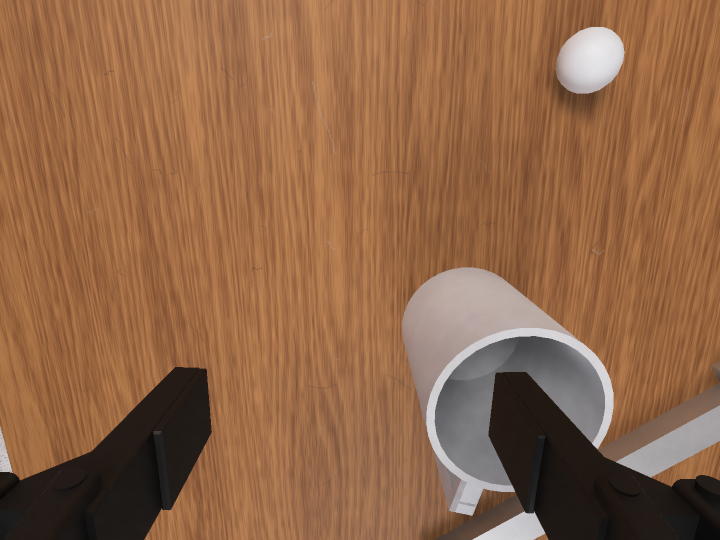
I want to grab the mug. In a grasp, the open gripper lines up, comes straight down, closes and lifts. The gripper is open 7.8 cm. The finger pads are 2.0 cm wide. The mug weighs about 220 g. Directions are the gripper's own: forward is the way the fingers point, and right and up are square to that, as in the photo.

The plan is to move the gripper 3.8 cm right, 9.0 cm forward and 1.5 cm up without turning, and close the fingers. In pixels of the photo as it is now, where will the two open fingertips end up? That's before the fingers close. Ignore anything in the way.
[351, 267] and [514, 270]

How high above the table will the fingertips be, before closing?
5.2 cm

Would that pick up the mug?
No
